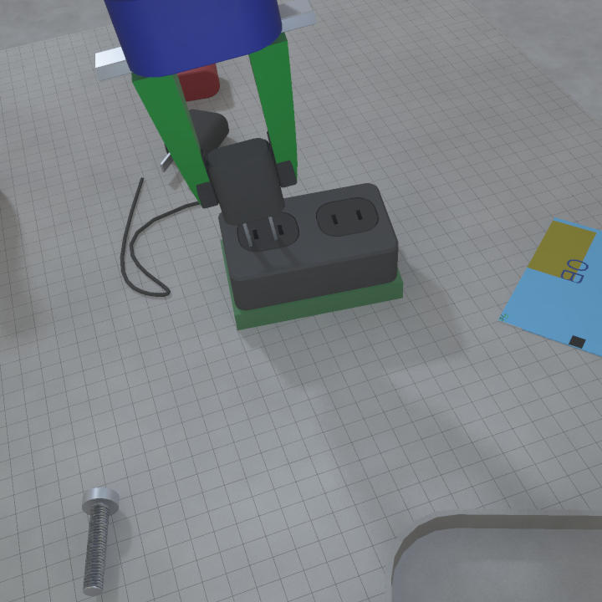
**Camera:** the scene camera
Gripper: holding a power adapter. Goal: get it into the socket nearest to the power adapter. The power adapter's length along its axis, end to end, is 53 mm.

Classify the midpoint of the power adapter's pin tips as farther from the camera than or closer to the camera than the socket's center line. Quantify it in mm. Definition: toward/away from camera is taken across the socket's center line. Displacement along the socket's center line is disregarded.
closer, 6.1 mm

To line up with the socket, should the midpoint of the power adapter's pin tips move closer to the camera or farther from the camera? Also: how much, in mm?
farther, 6.1 mm

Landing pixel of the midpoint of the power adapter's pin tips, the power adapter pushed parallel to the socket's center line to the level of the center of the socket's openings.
(263, 241)

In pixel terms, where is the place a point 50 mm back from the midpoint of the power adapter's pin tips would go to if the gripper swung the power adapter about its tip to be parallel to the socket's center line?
(252, 164)

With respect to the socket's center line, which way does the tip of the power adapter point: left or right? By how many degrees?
right, 6.2°

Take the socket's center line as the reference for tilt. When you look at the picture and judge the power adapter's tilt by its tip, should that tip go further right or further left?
The tip should go further left.

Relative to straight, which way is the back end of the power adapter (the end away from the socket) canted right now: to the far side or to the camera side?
Far side

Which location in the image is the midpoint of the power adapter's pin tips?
(262, 239)

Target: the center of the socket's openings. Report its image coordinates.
(268, 231)

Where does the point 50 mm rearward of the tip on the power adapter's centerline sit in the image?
(239, 157)

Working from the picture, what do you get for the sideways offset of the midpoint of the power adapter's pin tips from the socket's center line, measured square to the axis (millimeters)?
6.9 mm

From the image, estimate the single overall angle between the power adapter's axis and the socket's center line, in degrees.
9.3°
